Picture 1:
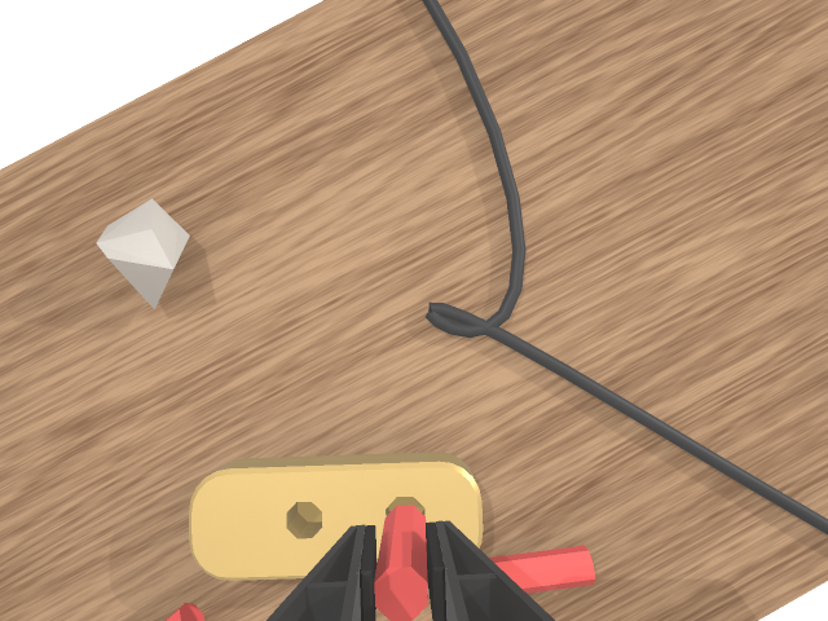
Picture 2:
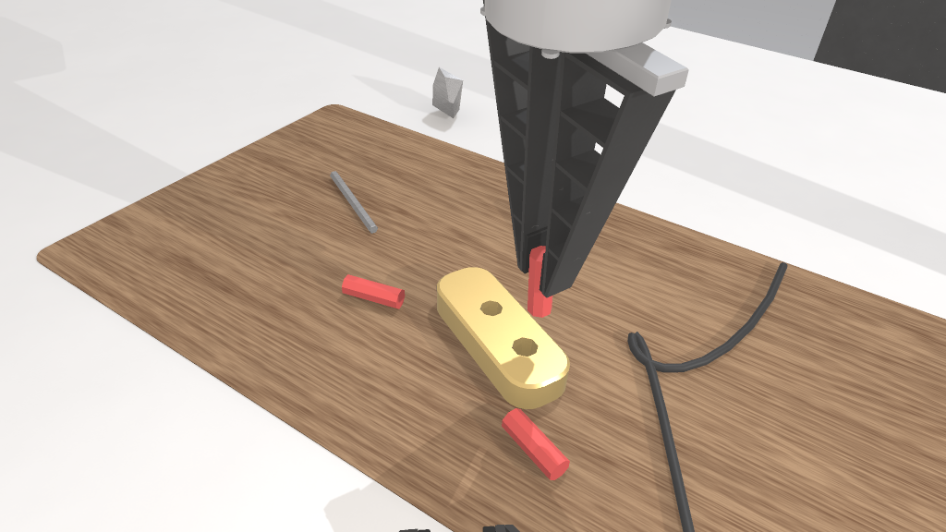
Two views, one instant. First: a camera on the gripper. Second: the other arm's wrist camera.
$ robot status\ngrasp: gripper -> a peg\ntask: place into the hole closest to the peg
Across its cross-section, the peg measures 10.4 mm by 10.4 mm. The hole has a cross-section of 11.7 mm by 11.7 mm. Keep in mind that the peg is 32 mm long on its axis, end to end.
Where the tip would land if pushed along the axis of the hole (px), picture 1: [407, 499]
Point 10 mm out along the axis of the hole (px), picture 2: [526, 331]
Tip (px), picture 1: [405, 526]
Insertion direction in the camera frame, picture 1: [0.01, 0.06, 1.00]
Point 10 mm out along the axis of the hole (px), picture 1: [404, 528]
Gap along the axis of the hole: 22.9 mm
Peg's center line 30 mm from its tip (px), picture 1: [401, 588]
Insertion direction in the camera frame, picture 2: [-0.03, 0.77, 0.63]
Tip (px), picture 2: [539, 308]

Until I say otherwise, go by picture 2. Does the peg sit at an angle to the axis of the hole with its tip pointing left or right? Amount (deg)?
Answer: Right, 3°

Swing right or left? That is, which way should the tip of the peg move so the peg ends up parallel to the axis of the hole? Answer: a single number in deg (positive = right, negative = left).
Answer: -3

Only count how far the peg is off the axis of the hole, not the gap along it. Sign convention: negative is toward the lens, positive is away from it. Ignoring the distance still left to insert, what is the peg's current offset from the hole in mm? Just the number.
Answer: 2.6

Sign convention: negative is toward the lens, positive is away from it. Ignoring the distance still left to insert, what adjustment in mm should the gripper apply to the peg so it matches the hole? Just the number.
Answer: -2.6

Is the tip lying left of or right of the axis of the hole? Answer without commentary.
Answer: Right

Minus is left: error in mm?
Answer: 4.4 mm

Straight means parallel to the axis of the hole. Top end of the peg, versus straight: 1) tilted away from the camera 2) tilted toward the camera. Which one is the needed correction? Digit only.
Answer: 1

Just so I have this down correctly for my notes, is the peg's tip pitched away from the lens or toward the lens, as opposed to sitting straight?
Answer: Away
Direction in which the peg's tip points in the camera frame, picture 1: [0.01, 0.00, 1.00]
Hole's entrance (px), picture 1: [405, 516]
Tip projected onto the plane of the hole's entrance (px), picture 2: [534, 344]
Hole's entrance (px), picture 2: [525, 346]
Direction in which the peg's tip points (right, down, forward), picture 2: [0.02, 0.76, 0.65]

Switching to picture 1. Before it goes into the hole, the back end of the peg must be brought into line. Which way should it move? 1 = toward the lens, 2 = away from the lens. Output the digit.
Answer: 1

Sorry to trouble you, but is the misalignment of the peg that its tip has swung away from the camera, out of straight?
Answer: No
